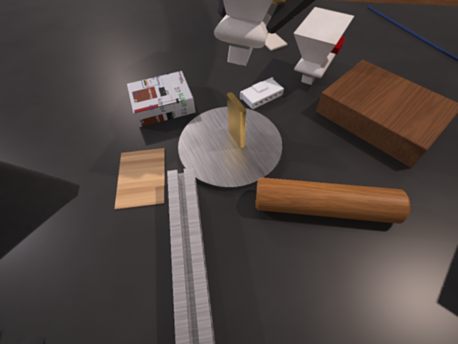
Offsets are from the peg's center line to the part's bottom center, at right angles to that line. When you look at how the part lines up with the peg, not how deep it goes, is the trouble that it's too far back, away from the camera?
No

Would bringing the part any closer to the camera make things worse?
Yes

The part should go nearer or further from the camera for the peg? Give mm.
Further, 4.8 mm.

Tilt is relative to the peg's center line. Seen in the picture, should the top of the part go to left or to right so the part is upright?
left

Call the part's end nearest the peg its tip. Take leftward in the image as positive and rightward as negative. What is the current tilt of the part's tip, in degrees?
8.8°

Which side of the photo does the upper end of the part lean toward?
The right.

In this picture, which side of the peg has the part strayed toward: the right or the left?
It has strayed toward the right.

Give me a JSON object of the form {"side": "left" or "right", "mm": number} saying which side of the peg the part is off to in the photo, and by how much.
{"side": "right", "mm": 3.1}

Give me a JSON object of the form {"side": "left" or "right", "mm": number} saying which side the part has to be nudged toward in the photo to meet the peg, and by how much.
{"side": "left", "mm": 3.1}

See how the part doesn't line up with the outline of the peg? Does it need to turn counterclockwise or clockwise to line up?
counterclockwise

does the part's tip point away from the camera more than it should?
no

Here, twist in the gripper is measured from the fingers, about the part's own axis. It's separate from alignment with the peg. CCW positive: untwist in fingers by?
-23.6°

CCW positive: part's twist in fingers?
+23.6°
